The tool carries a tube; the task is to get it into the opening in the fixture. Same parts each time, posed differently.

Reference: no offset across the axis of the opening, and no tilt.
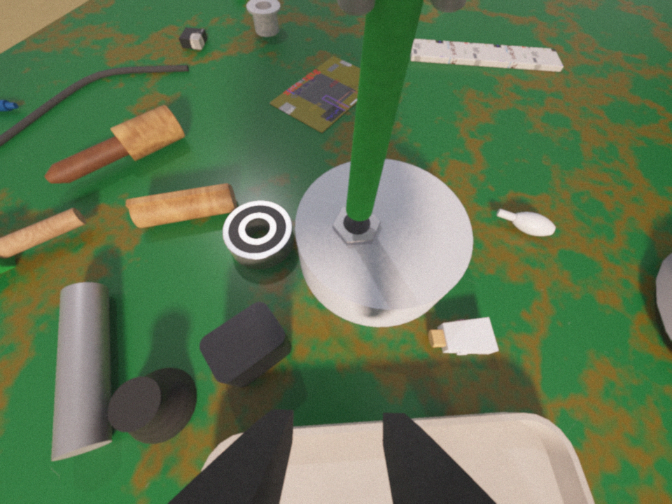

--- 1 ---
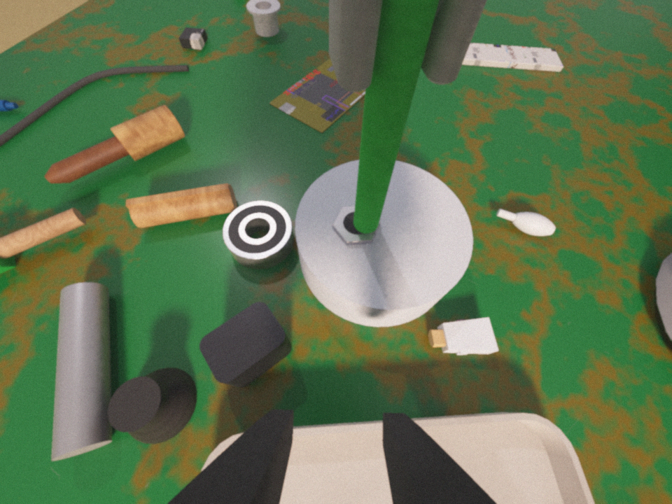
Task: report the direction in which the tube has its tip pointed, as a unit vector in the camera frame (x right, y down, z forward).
[0.01, 0.36, 0.93]

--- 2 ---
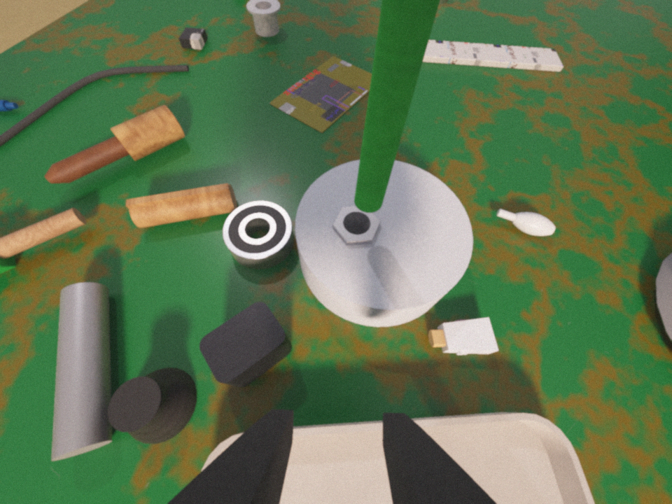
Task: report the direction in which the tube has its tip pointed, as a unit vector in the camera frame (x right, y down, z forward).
[-0.03, 0.46, 0.88]

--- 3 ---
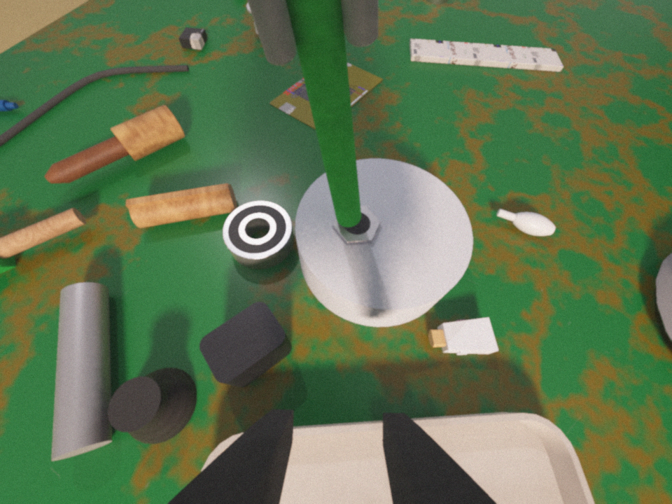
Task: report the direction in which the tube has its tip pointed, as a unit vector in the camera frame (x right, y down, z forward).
[0.13, 0.45, 0.88]

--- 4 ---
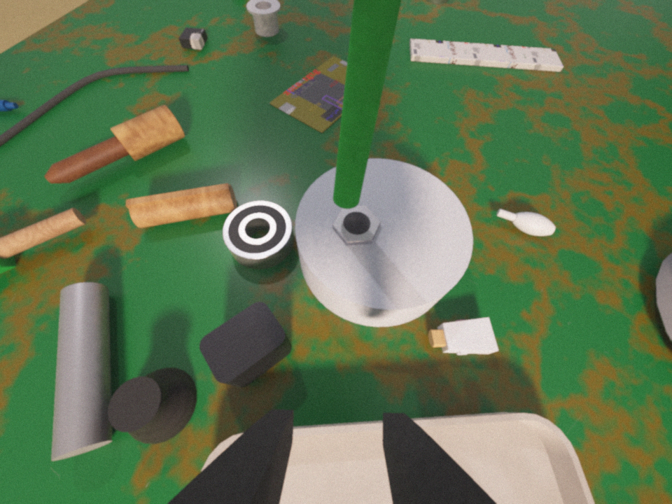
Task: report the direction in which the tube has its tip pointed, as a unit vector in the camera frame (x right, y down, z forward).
[-0.09, 0.58, 0.81]

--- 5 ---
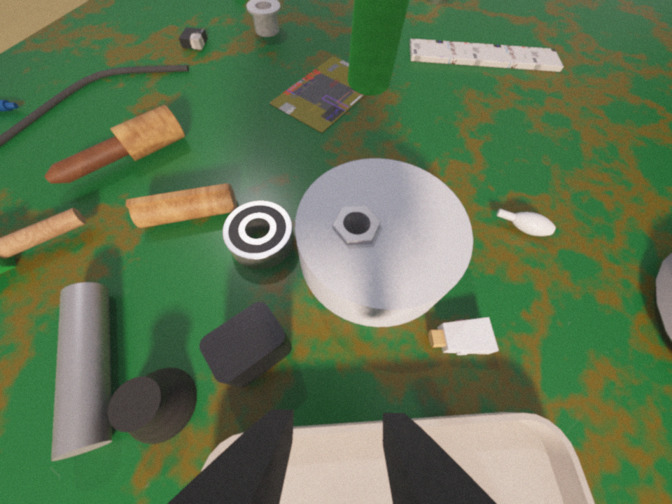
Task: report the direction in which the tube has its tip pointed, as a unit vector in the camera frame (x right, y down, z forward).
[-0.04, 0.38, 0.92]

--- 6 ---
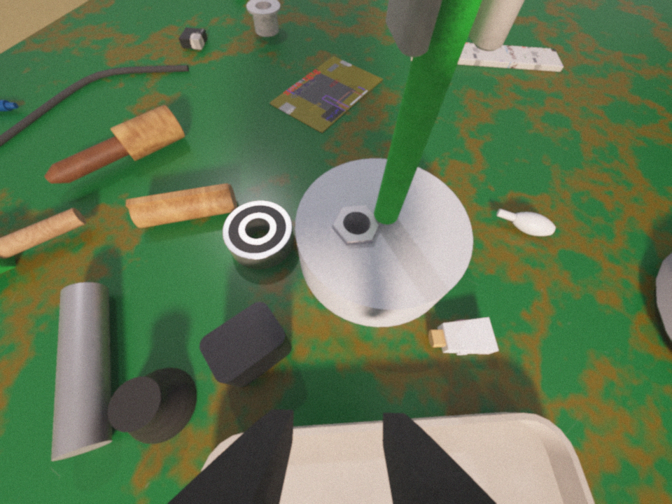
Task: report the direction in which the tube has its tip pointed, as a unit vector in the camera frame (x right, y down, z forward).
[-0.03, 0.46, 0.88]

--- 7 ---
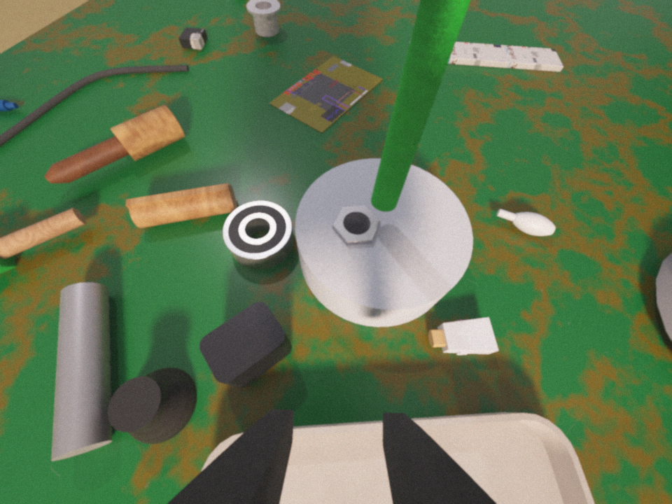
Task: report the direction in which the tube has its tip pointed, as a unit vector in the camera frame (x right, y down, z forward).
[-0.08, 0.56, 0.83]
